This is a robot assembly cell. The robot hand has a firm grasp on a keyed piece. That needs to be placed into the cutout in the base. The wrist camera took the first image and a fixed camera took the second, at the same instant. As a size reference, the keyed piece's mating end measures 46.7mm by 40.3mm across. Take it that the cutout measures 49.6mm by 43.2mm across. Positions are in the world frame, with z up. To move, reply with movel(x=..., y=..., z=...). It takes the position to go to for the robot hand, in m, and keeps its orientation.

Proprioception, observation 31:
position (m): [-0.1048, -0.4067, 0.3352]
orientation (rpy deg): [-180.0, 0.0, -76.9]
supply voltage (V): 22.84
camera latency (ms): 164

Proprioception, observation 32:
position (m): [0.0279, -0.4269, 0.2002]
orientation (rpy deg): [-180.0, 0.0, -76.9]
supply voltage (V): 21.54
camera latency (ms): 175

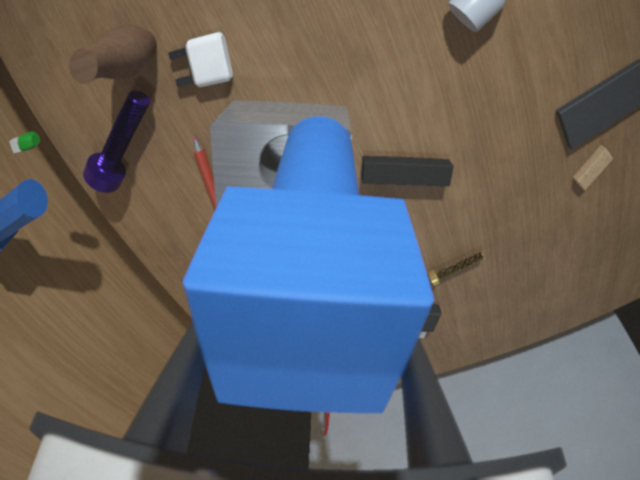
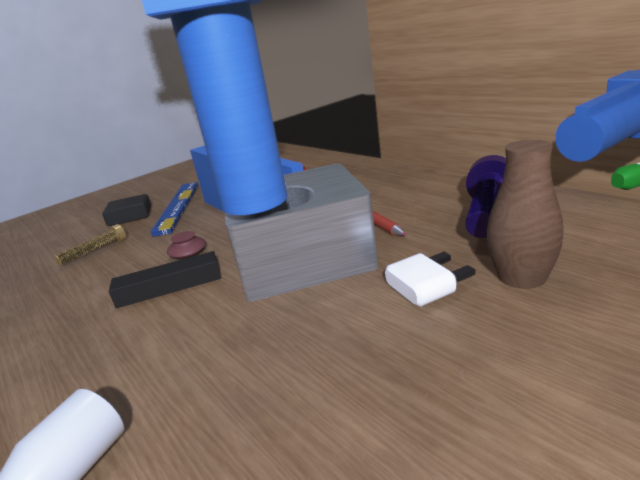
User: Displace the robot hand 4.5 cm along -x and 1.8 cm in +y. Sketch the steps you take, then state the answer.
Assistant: Now at [0.0279, -0.4269, 0.2002]
Move by [-0.0450, 0.0180, 0.0000]
x: 0.0279 - 0.0450 = -0.0171
y: -0.4269 + 0.0180 = -0.4089
z: 0.2002 + 0.0000 = 0.2002
=> movel(x=-0.0171, y=-0.4089, z=0.2002)
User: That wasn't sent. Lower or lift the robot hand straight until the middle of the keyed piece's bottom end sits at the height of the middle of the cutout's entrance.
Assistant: movel(x=0.0279, y=-0.4269, z=0.1917)
